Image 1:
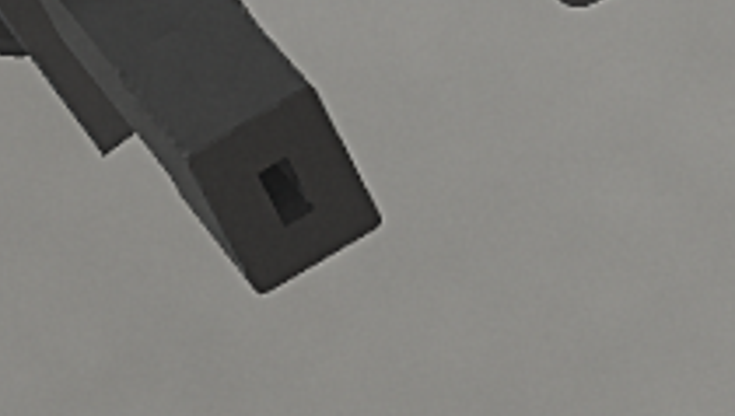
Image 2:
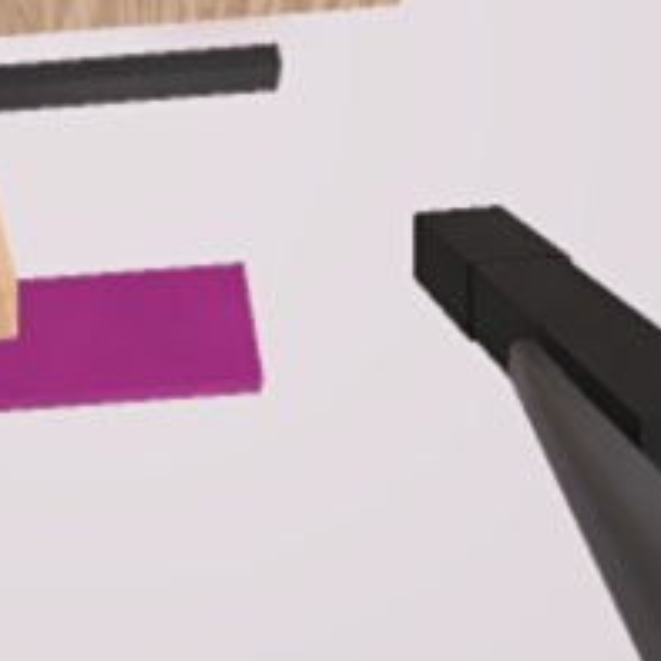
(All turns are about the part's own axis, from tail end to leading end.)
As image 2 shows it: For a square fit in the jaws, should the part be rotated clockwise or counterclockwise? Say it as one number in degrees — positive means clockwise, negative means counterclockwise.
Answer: 7
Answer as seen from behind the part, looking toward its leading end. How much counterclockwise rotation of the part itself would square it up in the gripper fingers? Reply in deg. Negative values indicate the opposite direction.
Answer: -7
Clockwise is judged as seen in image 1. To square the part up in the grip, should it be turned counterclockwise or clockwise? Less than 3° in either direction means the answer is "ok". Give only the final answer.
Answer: Counterclockwise
